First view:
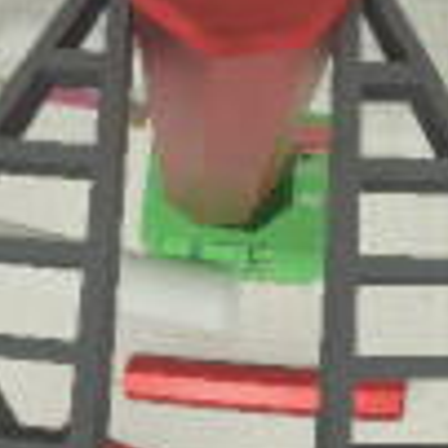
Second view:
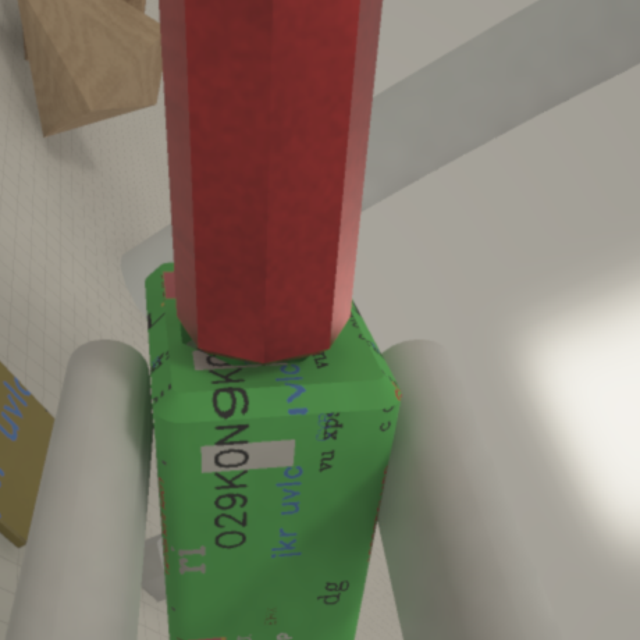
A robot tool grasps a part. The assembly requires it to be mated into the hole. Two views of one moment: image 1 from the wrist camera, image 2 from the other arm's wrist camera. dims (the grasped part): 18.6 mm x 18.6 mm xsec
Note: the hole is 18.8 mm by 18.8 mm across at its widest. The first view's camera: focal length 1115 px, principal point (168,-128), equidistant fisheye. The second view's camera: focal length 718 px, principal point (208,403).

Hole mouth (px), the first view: (239,177)
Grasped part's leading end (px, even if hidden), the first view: (215,173)
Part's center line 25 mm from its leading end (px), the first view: (219,145)
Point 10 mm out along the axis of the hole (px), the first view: (241,167)
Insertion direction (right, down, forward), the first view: [0.04, 0.42, 0.91]
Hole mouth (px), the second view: (255,321)
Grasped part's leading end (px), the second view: (262,325)
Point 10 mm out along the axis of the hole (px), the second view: (258,246)
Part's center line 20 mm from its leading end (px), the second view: (266,152)
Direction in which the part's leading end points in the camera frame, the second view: [0.02, 0.81, 0.59]
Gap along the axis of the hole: 2.0 mm
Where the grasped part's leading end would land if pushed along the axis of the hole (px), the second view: (262,339)
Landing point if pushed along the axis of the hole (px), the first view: (215,175)
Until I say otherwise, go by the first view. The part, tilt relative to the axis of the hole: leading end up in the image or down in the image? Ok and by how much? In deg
0.6° down
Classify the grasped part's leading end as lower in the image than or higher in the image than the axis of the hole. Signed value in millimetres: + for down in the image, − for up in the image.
-0.4
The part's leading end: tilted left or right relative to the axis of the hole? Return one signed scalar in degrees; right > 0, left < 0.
-1.4
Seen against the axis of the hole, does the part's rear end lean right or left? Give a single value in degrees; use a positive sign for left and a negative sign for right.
-1.4
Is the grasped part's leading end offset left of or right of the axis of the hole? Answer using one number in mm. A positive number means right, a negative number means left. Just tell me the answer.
-4.2
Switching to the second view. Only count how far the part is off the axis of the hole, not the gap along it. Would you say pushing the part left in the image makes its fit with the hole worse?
No
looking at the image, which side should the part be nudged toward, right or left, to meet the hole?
left
